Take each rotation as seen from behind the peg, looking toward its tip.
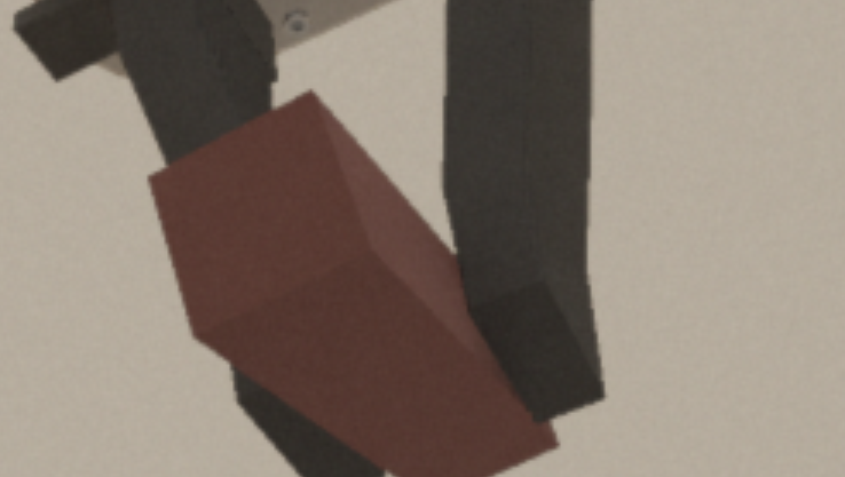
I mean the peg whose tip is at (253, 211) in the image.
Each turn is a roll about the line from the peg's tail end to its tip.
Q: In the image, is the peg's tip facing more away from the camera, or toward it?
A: Toward
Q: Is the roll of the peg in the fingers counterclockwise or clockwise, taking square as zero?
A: Clockwise
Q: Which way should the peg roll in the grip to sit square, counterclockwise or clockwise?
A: Counterclockwise
